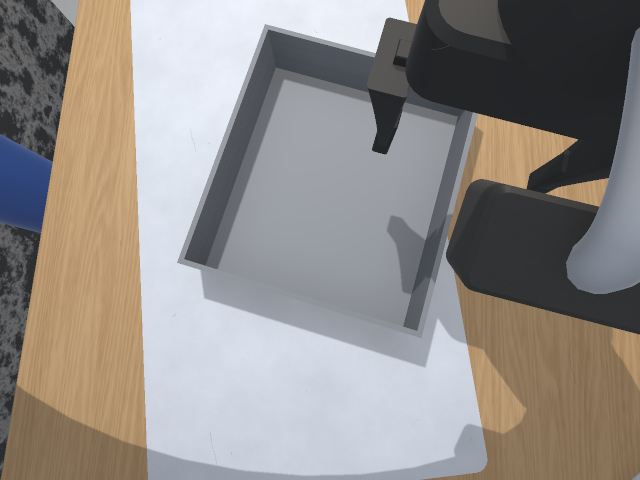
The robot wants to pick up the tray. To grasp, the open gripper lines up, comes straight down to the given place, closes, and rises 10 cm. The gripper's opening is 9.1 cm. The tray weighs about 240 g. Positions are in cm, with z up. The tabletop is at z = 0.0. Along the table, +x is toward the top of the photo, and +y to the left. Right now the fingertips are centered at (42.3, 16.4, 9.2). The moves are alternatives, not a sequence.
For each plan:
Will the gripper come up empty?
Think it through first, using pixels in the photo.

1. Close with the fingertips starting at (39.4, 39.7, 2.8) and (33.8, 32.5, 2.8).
Open fingertips: (143, 227) and (228, 297)
Their height above the table: 2.8 cm
Way in: clear.
The fingers overlap it by 2.4 cm from their tips.
They meet a corner or a slope.
That's too steep for friction to hold.
Answer: Yes.

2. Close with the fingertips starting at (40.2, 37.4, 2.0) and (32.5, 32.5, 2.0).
Open fingertips: (175, 220) and (230, 314)
Their height above the table: 2.0 cm
Way in: clear.
The fingers overlap it by 3.3 cm from their tips.
They meet a corner or a slope.
That's too steep for friction to hold.
Answer: Yes.

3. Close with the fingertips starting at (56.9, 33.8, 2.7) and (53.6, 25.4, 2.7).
Open fingertips: (224, 35) and (320, 68)
Their height above the table: 2.7 cm
Way in: a finger hits the tray at (334, 46).
Answer: Yes.

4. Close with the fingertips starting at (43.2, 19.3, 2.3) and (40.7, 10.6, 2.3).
Open fingertips: (393, 183) and (501, 212)
Their height above the table: 2.3 cm
Way in: clear.
The fingers overlap it by 3.0 cm from their tips.
Width at the pads: 0.3 cm
Once gripped, the pads press on it head-on.
Weight: about 240 g
Center of mass: (335, 184), 9.0 cm horizontally from the middle of where it's gripped
The pads can hold that.
Answer: No.

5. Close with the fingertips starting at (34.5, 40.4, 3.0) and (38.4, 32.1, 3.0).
Open fingertips: (128, 288) and (235, 239)
Their height above the table: 3.0 cm
Way in: clear.
The fingers overlap it by 2.3 cm from their tips.
Width at the pads: 1.2 cm
Once gripped, the pads press on it about 20° from head-on.
Weight: about 240 g
Center of mass: (335, 184), 13.0 cm horizontally from the middle of where it's gripped
The pads can hold that.
Answer: No.
